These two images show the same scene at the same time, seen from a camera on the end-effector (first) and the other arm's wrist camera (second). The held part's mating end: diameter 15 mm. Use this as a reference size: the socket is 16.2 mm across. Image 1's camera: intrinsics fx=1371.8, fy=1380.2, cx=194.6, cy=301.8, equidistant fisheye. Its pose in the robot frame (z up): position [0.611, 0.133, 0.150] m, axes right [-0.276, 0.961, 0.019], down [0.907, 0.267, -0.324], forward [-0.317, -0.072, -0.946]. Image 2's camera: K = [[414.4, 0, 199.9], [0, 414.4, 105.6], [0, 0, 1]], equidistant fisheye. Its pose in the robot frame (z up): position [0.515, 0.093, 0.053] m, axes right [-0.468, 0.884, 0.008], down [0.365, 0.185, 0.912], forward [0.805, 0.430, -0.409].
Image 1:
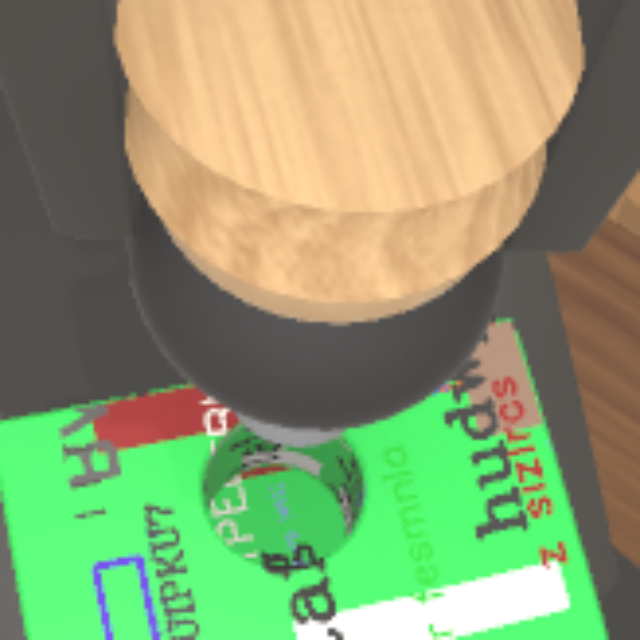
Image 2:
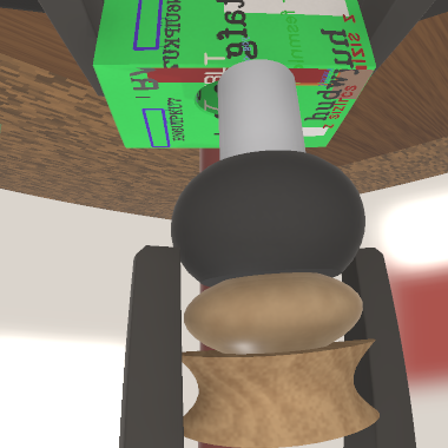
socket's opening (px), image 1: (284, 486)
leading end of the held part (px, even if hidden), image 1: (296, 379)
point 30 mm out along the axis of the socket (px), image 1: (305, 380)
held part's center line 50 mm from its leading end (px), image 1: (339, 94)
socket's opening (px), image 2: (233, 100)
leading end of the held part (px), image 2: (256, 82)
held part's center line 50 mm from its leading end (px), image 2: (275, 361)
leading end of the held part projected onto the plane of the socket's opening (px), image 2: (255, 74)
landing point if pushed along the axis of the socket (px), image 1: (295, 386)

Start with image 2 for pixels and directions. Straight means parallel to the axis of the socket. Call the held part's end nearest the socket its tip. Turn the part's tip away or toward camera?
toward

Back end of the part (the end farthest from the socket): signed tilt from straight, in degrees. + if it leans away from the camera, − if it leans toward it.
-2°

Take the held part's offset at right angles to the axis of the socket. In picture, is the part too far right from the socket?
Yes

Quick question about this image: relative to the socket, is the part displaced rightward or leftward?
It's displaced rightward.

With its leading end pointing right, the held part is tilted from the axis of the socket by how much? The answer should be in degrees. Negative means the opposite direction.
-1

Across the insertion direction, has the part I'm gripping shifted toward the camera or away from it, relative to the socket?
It has shifted toward the camera.

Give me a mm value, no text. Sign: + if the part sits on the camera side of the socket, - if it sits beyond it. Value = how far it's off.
9.6
